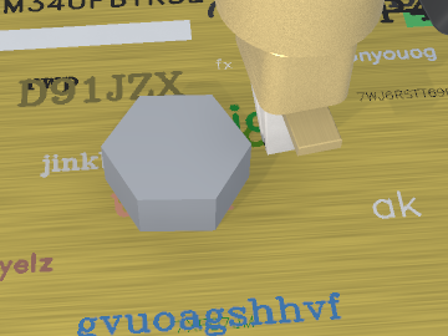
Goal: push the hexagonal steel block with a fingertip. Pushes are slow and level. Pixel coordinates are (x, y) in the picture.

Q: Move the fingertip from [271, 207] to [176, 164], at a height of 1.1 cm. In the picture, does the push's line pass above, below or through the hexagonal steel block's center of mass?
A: Through it

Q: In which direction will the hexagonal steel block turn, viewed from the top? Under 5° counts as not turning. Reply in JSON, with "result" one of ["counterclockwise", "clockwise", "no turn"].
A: {"result": "no turn"}
